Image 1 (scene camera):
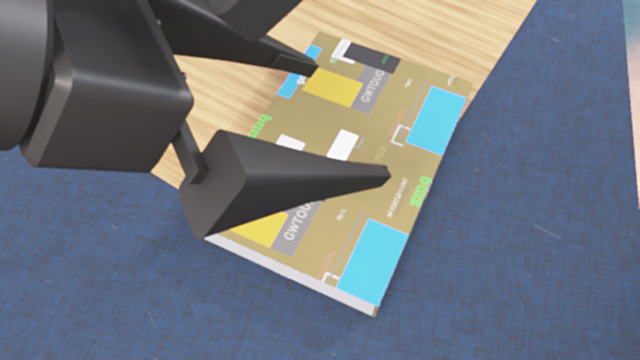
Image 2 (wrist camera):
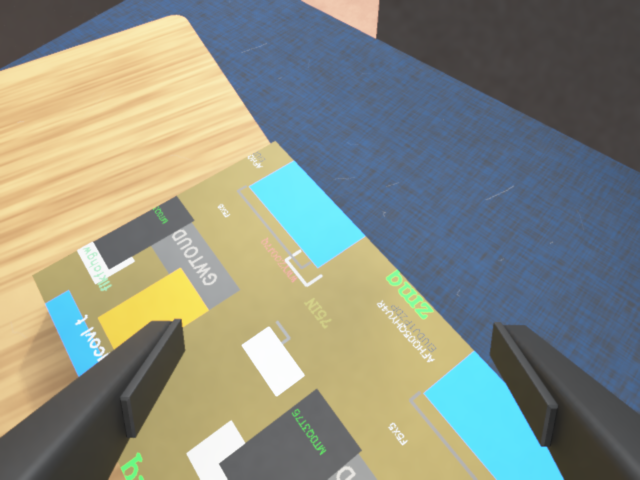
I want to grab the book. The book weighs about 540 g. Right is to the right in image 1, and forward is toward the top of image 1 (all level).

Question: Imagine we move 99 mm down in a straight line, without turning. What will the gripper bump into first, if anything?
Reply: The book
